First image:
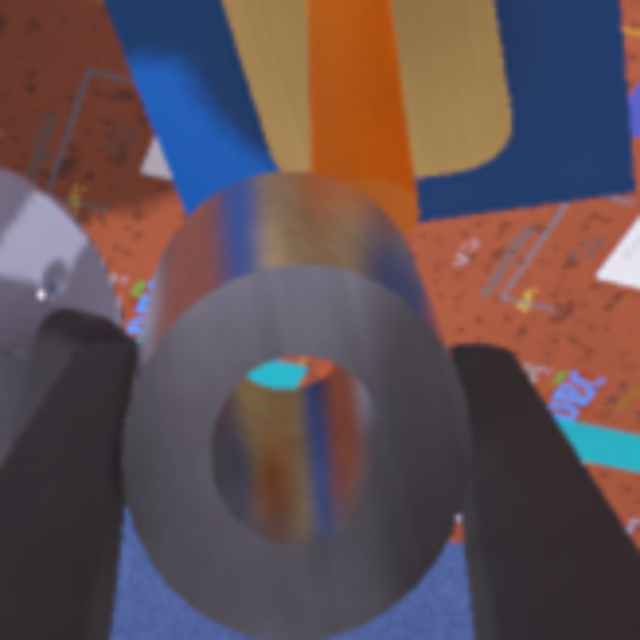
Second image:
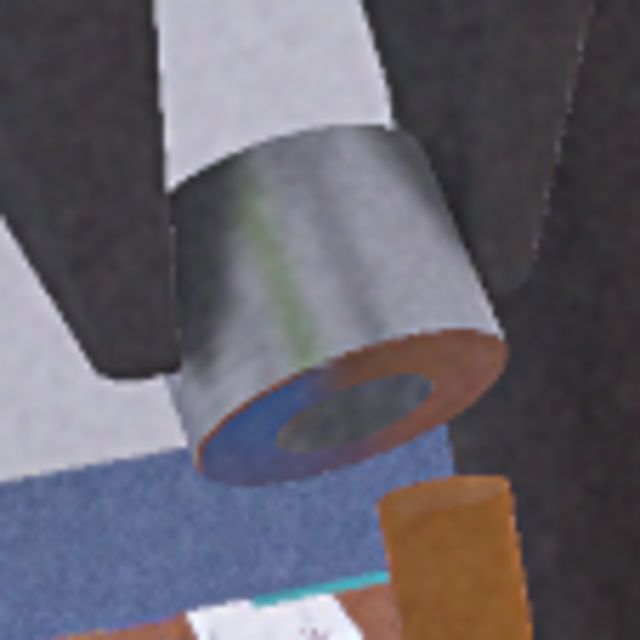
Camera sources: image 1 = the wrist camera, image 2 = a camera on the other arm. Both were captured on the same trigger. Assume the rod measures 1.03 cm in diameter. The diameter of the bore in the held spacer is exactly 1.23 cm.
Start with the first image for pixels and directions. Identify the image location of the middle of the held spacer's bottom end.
[286, 314]
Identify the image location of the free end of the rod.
[364, 214]
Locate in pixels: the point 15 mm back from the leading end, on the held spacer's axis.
[296, 427]
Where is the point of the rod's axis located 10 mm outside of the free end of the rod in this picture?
[373, 322]
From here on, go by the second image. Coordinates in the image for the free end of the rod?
[442, 493]
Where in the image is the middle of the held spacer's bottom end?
[354, 414]
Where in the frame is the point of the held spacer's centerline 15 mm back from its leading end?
[286, 239]
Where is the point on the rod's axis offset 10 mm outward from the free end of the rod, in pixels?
[422, 366]
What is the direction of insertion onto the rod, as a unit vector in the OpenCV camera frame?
[0.15, 0.98, 0.11]
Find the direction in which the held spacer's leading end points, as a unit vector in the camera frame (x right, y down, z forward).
[0.38, 0.85, -0.37]
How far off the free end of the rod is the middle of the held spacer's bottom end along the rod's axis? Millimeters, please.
8.2 mm
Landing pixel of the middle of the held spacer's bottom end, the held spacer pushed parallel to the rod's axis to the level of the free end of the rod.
[372, 521]
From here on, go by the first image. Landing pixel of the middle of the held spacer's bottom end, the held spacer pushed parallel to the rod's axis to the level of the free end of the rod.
[287, 227]
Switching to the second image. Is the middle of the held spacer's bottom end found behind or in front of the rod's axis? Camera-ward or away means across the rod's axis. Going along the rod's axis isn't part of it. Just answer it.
in front
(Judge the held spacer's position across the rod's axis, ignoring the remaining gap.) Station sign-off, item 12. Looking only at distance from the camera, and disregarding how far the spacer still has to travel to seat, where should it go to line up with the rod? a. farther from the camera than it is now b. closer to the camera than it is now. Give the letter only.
a
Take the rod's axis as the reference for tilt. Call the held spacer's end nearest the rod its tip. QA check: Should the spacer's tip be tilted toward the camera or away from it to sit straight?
The tip should be tilted 29.4° away from the camera.
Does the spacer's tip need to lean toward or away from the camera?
It needs to lean away from the camera.
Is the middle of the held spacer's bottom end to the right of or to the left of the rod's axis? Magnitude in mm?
left, 5.6 mm
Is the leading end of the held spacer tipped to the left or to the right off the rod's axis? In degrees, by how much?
right, 11.9°
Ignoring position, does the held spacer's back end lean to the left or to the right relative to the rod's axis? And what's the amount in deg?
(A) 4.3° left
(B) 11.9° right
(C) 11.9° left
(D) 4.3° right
C
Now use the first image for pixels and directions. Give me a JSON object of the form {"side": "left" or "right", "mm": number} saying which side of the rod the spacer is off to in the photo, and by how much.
{"side": "left", "mm": 7.5}
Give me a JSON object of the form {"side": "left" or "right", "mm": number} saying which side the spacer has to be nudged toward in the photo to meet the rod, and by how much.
{"side": "right", "mm": 7.5}
